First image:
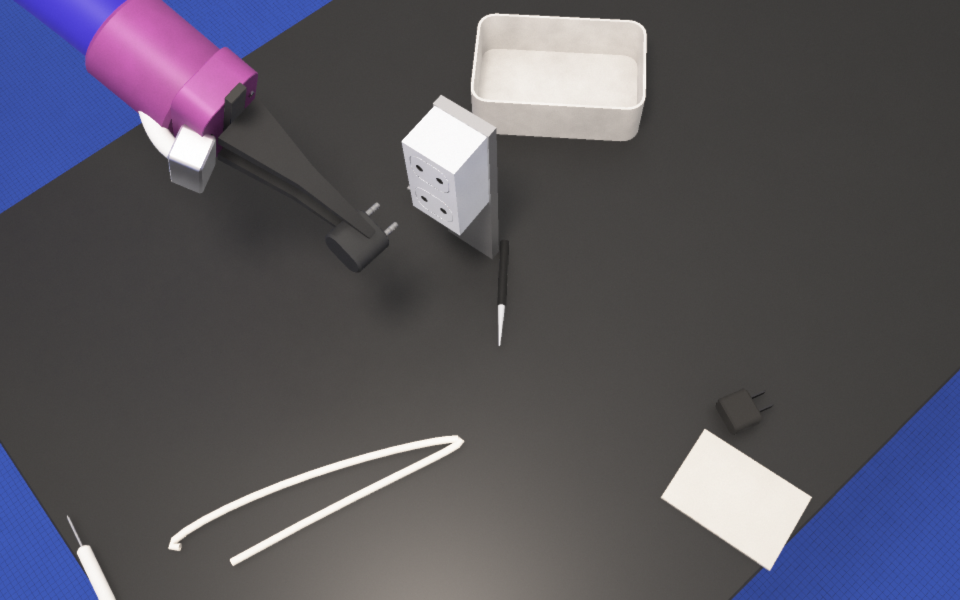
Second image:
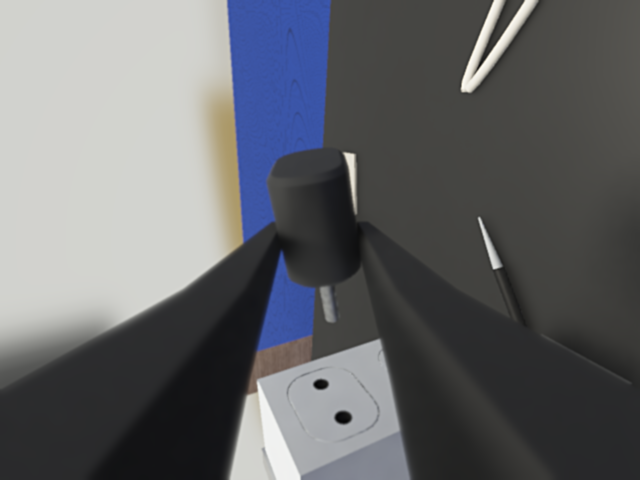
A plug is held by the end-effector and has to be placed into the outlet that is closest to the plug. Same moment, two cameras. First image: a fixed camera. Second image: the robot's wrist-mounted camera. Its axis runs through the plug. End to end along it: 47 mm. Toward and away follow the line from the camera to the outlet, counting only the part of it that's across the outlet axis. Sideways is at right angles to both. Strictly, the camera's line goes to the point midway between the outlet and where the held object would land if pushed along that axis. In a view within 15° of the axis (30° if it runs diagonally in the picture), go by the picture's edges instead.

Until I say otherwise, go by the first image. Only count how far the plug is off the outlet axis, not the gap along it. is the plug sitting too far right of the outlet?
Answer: no
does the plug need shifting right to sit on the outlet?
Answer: yes
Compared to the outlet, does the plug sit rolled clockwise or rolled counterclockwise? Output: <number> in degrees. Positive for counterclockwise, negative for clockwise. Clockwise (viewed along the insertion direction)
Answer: -25
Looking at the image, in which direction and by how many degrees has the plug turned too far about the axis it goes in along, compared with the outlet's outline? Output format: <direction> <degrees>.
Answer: clockwise 25
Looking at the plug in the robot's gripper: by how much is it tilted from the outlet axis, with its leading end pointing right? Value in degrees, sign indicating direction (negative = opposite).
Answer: +6
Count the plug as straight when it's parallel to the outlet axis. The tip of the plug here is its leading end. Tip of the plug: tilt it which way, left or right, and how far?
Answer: 6° to the left
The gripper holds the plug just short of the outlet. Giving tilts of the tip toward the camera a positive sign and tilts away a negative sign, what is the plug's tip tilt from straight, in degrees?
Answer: -7°
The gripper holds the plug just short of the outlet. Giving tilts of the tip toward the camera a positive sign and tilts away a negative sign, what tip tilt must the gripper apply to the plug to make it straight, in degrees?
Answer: +7°
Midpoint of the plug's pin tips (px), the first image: [387, 214]
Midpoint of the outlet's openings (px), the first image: [429, 174]
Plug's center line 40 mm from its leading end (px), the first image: [349, 248]
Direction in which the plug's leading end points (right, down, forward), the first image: [0.63, -0.64, 0.45]
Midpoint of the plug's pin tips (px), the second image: [331, 301]
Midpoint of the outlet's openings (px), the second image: [331, 399]
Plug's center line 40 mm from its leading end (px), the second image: [311, 186]
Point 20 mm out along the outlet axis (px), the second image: [329, 356]
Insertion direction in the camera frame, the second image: [0.04, 0.94, 0.33]
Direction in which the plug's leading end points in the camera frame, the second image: [0.16, 0.89, 0.42]
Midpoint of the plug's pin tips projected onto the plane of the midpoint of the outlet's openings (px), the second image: [335, 406]
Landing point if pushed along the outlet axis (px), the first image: [425, 172]
